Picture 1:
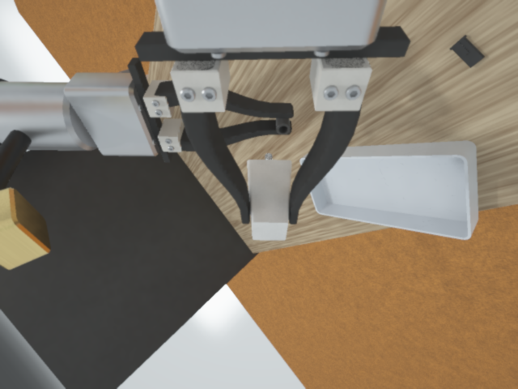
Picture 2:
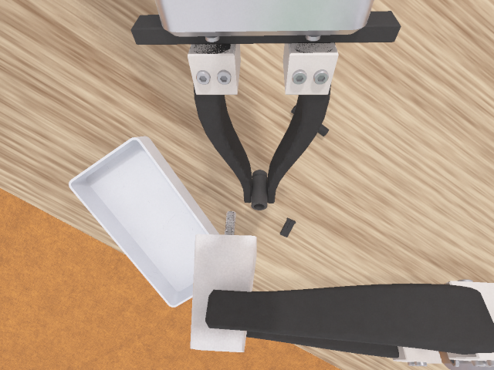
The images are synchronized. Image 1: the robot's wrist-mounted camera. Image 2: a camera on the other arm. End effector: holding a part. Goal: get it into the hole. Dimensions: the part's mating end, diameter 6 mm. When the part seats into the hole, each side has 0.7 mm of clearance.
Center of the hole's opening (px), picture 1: (283, 129)
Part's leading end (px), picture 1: (268, 155)
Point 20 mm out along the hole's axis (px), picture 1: (284, 146)
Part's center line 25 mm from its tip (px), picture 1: (268, 177)
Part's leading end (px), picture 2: (231, 213)
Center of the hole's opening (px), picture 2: (259, 206)
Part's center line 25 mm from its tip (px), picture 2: (227, 251)
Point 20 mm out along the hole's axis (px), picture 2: (258, 233)
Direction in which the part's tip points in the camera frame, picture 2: [0.05, -0.82, 0.57]
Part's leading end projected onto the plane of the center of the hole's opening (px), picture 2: (232, 197)
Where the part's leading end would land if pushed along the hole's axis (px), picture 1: (268, 146)
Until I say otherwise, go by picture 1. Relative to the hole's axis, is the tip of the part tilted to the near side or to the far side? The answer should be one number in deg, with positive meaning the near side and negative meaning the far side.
0
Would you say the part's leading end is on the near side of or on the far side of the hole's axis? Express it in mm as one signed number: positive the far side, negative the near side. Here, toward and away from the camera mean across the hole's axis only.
16
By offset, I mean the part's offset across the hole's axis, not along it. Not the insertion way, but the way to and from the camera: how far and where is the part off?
16 mm too far from the camera
